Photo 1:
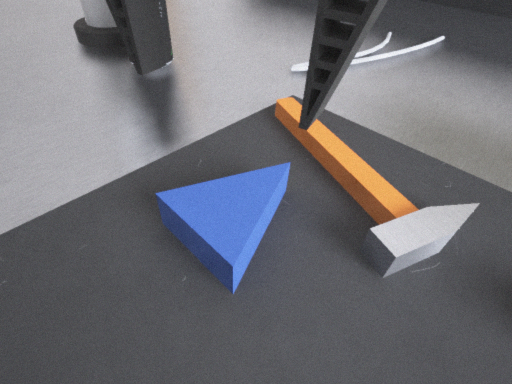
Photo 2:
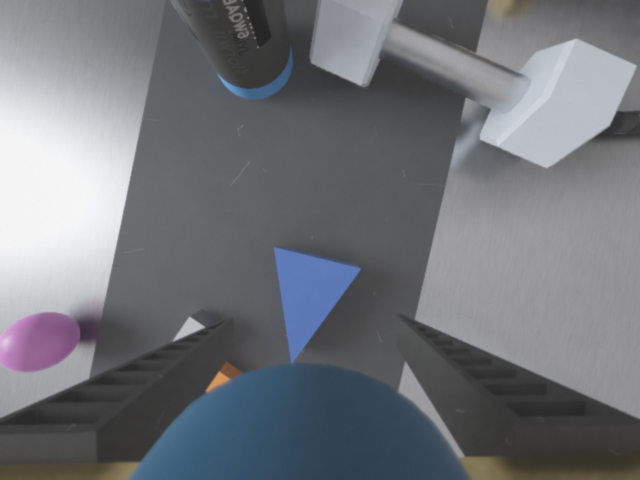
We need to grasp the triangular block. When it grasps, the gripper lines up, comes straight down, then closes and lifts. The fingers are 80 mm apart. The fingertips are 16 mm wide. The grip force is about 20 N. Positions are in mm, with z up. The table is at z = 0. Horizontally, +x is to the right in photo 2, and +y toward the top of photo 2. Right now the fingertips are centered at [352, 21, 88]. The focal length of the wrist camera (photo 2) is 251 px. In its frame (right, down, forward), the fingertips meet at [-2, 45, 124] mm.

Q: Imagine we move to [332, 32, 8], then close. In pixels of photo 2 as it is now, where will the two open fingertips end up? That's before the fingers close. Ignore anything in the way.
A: [244, 282] and [342, 280]

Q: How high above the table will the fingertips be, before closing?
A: 8 mm

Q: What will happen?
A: A finger hits the triangular block on the way in.
